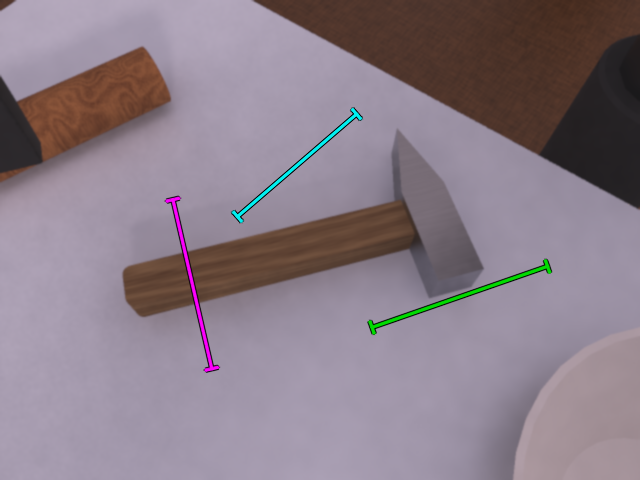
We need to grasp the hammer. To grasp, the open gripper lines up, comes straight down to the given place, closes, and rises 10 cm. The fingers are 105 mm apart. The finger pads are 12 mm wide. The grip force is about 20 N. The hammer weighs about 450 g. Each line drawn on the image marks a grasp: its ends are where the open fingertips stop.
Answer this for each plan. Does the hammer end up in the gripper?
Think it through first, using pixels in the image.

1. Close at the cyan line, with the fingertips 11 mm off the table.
Open fingertips: (237, 216) and (356, 114)
Way in: clear.
Between the pads: nothing. They close 16 mm to the side of it.
Answer: No.
